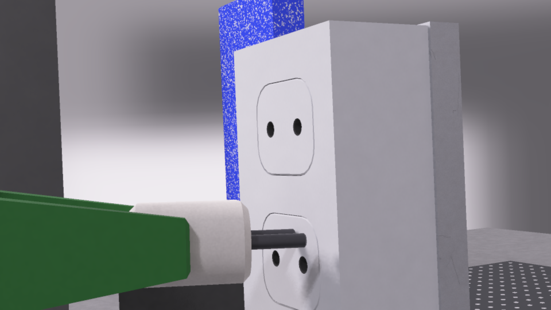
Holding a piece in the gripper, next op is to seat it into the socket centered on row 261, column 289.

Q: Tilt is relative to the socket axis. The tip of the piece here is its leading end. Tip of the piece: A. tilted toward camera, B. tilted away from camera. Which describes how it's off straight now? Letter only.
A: A

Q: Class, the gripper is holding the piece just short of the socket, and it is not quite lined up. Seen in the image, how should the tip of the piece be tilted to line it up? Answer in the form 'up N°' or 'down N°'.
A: up 4°

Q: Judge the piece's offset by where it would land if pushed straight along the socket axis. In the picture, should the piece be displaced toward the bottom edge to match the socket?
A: Yes

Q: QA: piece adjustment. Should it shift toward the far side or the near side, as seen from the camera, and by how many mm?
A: Far side, 16 mm

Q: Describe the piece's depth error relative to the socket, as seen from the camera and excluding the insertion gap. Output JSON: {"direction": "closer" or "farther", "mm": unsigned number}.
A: {"direction": "closer", "mm": 16}
